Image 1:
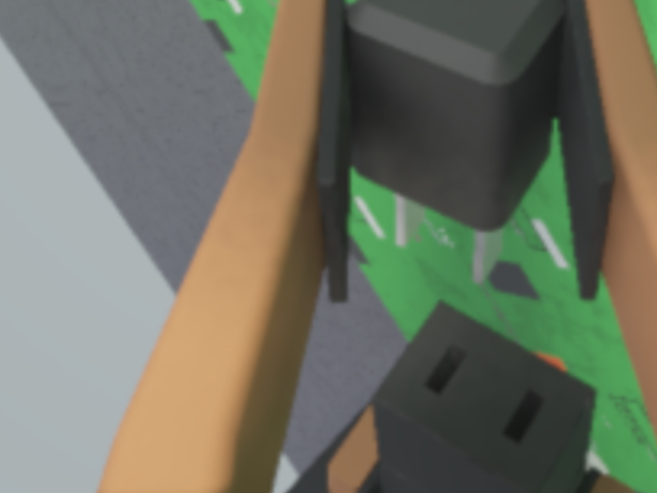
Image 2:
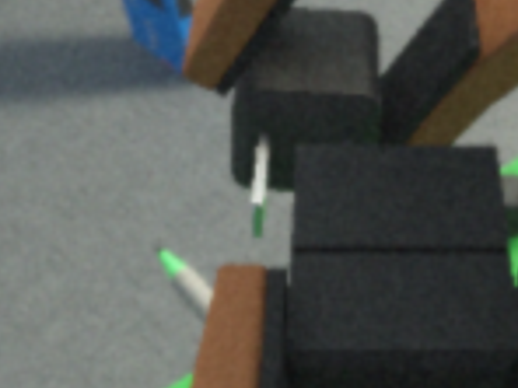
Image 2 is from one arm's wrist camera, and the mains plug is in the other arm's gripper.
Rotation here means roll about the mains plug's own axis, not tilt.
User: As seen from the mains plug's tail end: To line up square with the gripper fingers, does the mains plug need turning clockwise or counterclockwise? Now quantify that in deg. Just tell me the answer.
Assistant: counterclockwise, 29.9 degrees
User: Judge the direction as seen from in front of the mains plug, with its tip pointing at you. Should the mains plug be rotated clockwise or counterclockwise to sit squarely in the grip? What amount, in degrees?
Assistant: clockwise, 29.9 degrees
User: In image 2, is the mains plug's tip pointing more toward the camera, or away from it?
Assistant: toward
